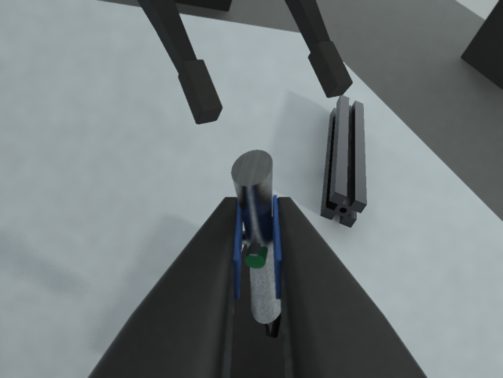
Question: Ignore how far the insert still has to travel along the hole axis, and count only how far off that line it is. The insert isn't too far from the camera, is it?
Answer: No, it isn't.
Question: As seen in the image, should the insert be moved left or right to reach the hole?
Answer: Right
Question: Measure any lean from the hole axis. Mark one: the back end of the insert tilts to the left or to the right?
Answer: left
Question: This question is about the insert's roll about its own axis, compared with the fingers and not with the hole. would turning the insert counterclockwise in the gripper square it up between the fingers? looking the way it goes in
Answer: yes
